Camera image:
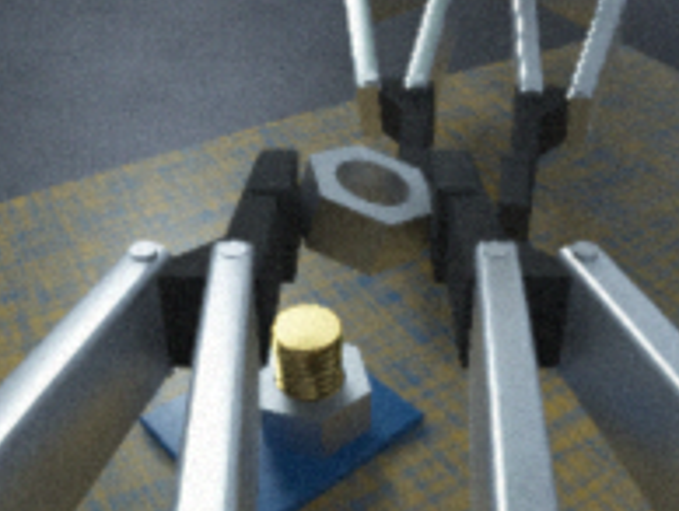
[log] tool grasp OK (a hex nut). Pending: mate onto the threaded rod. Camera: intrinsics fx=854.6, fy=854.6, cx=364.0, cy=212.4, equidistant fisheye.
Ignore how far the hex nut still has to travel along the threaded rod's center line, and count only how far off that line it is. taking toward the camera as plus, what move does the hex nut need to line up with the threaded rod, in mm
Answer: +9.5 mm
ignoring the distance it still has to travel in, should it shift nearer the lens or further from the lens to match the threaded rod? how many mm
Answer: nearer the lens, 9.5 mm
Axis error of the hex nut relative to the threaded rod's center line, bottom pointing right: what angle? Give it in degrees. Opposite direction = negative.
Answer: -17.0
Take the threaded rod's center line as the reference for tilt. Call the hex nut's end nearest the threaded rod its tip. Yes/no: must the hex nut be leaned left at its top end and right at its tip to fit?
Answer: yes
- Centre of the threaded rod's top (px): (306, 327)
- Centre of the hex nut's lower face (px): (354, 233)
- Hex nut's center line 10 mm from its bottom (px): (368, 195)
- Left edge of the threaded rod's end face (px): (274, 327)
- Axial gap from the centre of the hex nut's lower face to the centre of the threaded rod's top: 18.4 mm
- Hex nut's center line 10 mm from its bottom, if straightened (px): (354, 194)
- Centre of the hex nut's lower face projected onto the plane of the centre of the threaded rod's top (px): (355, 298)
